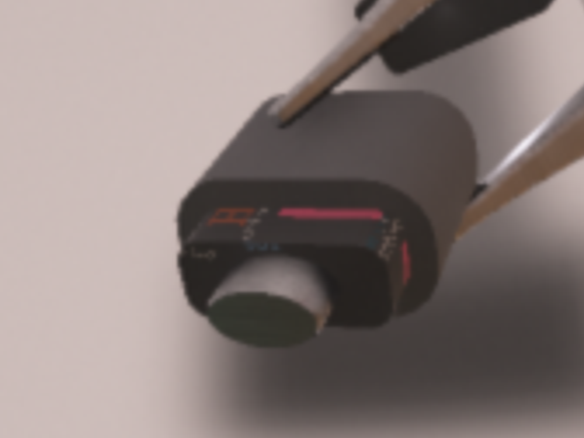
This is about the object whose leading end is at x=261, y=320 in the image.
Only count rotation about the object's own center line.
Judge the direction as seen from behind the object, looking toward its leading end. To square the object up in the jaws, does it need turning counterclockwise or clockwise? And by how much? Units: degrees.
25 degrees clockwise
